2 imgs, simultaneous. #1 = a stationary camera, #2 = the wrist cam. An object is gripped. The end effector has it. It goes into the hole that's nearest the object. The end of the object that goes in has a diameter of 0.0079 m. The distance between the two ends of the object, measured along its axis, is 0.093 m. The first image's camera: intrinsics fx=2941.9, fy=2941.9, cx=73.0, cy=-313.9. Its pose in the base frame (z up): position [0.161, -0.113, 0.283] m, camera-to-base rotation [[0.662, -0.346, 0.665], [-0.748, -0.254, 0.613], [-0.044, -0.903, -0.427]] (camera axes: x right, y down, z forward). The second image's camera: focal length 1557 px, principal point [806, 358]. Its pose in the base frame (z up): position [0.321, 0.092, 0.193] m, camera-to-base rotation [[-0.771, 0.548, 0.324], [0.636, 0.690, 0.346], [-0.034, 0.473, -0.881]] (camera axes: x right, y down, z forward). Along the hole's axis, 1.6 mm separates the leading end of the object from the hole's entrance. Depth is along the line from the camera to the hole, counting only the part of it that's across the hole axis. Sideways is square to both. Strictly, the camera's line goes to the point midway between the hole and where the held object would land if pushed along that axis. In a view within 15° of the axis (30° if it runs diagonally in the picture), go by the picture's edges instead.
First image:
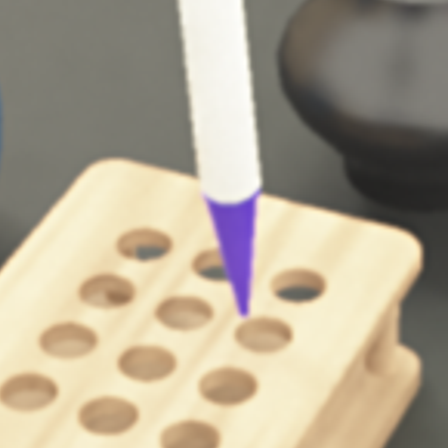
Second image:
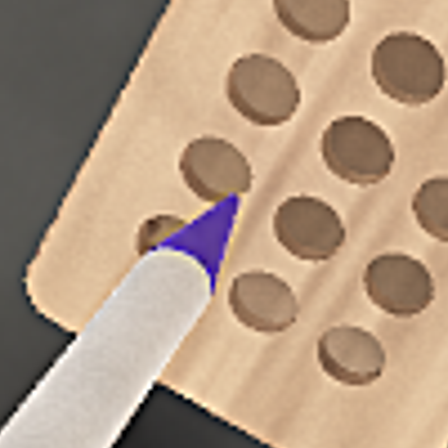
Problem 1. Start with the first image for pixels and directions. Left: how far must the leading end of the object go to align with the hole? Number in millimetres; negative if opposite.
-2.7

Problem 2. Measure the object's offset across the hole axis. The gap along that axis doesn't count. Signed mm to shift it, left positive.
-2.7 mm

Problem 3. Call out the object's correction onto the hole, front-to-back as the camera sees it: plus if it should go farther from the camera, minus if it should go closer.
-2.6 mm

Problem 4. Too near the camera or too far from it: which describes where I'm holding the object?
Too far from it.

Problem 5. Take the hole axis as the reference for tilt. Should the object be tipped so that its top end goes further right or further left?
right
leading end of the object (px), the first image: [244, 314]
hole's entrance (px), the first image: [263, 334]
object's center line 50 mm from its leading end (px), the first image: [211, 12]
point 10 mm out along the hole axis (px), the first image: [262, 276]
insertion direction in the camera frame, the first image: [0.04, 0.90, 0.43]
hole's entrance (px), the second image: [215, 171]
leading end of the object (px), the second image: [233, 200]
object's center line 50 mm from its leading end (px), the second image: [71, 419]
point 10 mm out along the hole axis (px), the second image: [182, 204]
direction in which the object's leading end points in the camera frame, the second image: [-0.03, -0.48, 0.88]
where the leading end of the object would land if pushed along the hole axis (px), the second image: [238, 195]
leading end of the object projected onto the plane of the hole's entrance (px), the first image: [244, 323]

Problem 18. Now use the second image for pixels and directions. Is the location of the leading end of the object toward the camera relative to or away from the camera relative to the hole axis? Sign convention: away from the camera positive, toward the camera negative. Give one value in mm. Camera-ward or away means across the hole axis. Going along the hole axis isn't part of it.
0.5
